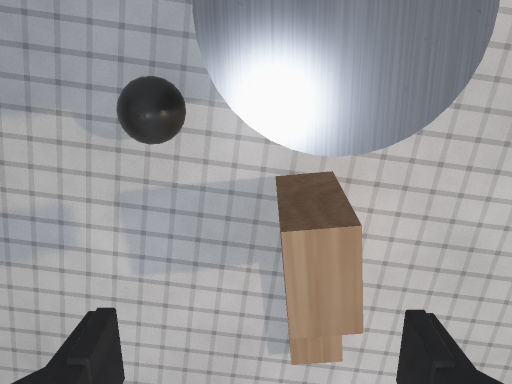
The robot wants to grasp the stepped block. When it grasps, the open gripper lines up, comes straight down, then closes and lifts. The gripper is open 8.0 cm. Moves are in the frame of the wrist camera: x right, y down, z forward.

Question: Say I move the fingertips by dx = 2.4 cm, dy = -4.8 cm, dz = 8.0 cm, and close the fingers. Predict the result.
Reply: It's held firmly, and lifts cleanly.

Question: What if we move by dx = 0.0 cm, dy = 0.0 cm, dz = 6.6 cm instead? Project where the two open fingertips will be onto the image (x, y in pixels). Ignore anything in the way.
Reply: (168, 291) and (349, 292)

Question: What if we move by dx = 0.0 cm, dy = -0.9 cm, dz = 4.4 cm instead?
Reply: (156, 282) and (362, 283)

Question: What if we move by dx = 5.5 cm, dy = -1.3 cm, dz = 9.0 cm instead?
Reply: (289, 254) and (451, 255)
